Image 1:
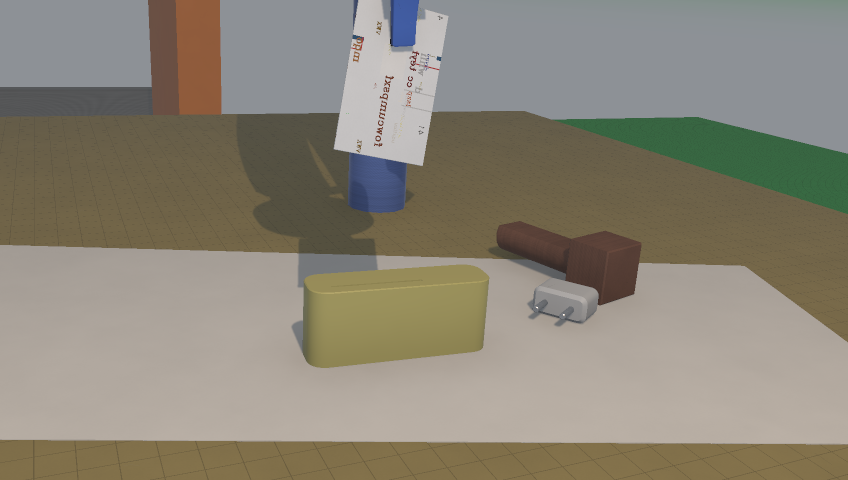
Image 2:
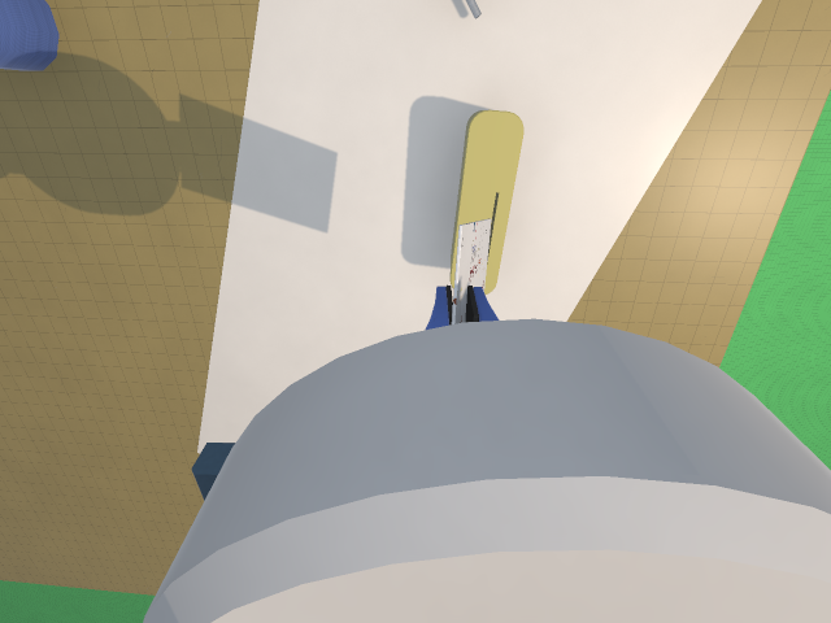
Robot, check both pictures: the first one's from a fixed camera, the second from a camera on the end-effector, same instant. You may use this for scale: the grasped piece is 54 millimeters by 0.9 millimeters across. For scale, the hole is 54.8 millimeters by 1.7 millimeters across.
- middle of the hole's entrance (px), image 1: (377, 283)
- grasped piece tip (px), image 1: (379, 157)
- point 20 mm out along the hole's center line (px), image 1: (379, 250)
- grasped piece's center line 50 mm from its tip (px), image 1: (394, 68)
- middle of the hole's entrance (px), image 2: (490, 237)
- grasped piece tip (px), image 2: (484, 278)
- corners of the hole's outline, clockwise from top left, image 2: (496, 193), (498, 193), (485, 277), (482, 277)
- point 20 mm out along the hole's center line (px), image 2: (493, 247)
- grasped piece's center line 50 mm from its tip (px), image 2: (470, 300)
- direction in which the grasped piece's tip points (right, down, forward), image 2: [0.26, -0.23, 0.94]
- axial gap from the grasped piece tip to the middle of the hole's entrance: 72 mm
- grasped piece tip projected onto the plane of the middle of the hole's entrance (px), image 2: (477, 235)
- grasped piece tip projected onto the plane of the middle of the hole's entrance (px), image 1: (373, 278)
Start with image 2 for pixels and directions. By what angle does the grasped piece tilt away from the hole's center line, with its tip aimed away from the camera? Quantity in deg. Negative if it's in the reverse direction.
+14.5
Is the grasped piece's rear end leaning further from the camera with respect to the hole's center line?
no
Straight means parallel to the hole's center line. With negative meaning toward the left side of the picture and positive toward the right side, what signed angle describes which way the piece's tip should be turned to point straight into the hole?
-6.4°
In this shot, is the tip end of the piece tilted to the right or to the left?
It's tilted to the right.
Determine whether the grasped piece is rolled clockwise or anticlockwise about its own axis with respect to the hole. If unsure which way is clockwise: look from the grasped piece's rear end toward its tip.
anticlockwise
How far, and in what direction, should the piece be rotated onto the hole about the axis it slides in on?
3.4 degrees clockwise
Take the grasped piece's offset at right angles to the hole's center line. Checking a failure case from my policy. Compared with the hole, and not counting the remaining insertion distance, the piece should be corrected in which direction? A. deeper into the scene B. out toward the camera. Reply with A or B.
A
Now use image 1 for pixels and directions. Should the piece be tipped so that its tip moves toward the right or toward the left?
Its tip should move toward the right.
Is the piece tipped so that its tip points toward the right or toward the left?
Its tip points toward the left.
